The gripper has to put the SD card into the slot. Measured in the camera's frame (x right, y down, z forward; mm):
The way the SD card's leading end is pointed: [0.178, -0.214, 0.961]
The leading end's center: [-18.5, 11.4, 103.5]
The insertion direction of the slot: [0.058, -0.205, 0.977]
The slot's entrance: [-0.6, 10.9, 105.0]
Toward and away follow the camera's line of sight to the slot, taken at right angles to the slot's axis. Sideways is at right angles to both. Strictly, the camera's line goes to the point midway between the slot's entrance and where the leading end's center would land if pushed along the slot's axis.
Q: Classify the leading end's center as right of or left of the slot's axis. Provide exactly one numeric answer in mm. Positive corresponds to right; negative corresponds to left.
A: -15.9
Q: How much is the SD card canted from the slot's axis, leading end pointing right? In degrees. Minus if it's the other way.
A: 6
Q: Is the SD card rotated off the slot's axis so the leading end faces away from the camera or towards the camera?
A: Towards
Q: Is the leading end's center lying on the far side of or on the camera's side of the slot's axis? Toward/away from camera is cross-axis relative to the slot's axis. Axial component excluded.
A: Far side
